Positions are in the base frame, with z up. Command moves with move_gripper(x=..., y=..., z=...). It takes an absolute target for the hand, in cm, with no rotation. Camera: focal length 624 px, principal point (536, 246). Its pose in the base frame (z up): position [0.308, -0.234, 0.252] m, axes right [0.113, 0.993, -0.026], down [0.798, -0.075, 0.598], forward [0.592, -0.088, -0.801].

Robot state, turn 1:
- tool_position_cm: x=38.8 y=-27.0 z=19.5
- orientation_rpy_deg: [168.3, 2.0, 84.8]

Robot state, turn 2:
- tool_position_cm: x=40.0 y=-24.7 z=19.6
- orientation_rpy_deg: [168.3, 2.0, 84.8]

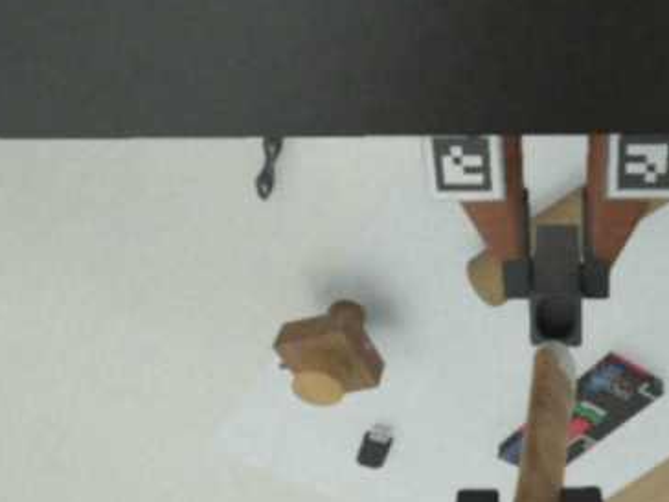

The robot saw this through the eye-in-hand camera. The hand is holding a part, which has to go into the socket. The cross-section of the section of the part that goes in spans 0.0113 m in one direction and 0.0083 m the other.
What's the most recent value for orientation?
[168.3, 2.0, 84.8]
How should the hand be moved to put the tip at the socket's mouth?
move_gripper(x=39.9, y=-24.7, z=18.5)
